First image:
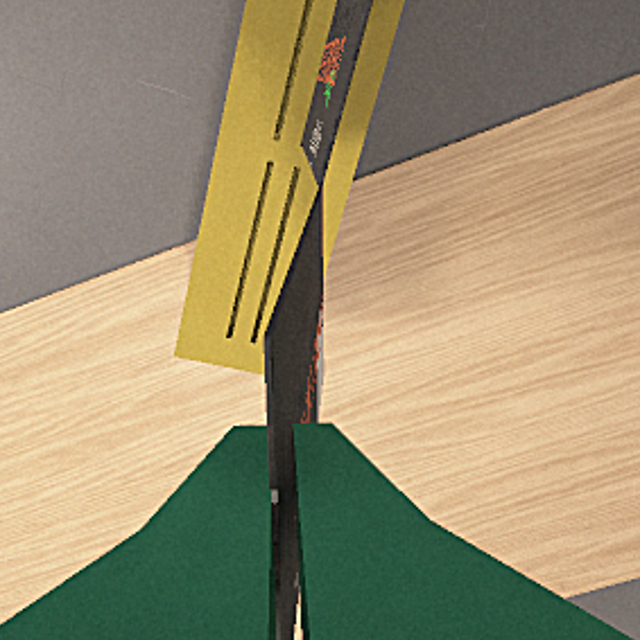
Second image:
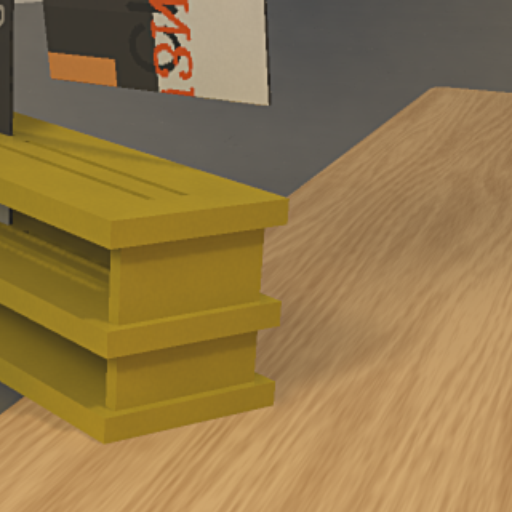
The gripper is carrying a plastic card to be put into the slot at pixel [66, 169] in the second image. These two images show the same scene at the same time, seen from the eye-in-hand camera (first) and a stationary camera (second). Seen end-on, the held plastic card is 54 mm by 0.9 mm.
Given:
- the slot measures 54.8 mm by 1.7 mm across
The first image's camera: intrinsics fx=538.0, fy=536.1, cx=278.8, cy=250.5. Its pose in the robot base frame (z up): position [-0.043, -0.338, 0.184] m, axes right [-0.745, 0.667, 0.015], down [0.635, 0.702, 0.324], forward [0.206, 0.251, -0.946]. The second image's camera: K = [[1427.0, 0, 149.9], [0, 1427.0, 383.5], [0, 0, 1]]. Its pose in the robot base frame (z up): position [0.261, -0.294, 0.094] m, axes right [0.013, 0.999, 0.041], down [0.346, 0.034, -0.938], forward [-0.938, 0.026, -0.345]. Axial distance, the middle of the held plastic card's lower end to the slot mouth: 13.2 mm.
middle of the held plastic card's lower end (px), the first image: (322, 284)
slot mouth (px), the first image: (248, 254)
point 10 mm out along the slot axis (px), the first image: (247, 266)
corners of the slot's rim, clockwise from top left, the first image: (267, 162), (273, 164), (232, 336), (226, 335)
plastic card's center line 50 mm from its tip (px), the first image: (304, 384)
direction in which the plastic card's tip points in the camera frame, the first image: [0.14, -0.29, 0.95]
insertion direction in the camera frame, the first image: [-0.02, -0.32, 0.95]
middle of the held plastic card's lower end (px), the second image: (154, 91)
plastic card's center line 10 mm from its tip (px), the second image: (150, 39)
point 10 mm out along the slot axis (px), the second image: (67, 115)
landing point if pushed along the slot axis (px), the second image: (152, 159)
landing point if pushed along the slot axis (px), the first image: (317, 267)
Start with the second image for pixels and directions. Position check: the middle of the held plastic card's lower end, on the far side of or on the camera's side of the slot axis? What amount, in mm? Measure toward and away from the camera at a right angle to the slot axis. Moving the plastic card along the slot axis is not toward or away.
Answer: far side, 12 mm
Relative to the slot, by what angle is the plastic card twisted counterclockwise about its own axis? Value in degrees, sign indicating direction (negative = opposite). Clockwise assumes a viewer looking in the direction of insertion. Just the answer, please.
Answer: 15.2
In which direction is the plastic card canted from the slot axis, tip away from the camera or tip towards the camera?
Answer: away
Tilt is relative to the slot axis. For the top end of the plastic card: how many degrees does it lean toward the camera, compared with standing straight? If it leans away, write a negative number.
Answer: +5.4°
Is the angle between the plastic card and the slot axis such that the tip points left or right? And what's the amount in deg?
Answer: right, 7.1 degrees
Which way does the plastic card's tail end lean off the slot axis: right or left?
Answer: left
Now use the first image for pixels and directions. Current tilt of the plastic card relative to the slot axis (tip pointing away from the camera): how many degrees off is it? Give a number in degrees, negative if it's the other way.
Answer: 2.2
